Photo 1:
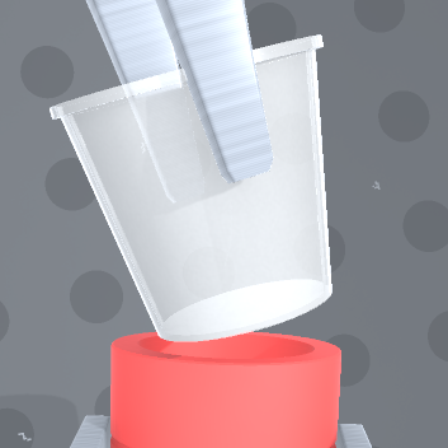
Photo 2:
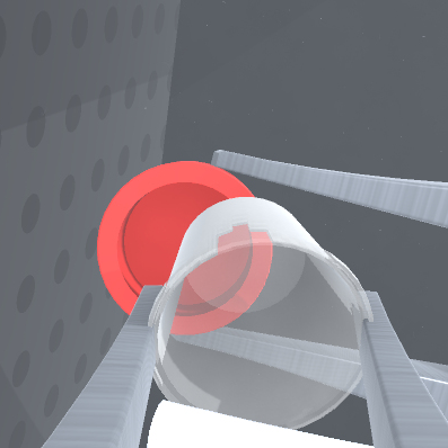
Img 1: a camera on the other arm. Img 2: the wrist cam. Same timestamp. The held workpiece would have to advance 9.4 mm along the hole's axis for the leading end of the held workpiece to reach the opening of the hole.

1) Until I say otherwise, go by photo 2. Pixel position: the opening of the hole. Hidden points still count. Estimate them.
[185, 249]
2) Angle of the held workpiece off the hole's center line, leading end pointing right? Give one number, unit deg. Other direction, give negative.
-3
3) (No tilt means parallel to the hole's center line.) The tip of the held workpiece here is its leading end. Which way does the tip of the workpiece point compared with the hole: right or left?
Left
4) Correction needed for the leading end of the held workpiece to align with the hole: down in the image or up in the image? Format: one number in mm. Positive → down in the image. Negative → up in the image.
-1.1
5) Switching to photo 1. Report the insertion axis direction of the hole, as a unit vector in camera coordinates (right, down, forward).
[-0.03, 0.98, 0.18]
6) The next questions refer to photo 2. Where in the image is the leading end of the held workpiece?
[244, 257]
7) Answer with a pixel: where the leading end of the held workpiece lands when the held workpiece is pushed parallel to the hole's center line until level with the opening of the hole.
[243, 253]
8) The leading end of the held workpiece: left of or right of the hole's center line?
Right
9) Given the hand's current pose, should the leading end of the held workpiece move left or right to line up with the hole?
Left
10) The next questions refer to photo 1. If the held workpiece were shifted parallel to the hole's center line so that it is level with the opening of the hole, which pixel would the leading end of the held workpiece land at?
[242, 356]
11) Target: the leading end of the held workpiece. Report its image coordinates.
[244, 310]
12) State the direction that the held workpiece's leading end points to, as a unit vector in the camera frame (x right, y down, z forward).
[0.25, 0.92, 0.29]
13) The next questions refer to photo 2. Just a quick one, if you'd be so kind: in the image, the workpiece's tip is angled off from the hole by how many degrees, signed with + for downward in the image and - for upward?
-17°
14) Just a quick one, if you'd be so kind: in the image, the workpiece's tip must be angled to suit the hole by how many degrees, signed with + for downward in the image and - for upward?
+17°
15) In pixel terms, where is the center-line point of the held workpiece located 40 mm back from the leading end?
[258, 328]
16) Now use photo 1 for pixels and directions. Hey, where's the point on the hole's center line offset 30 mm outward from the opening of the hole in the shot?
[230, 206]
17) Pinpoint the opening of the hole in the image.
[226, 344]
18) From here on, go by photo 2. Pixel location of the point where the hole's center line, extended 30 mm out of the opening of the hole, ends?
[180, 264]
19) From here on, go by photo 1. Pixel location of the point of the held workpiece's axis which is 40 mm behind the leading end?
[193, 108]
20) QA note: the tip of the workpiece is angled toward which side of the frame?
Right
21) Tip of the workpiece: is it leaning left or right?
Right.
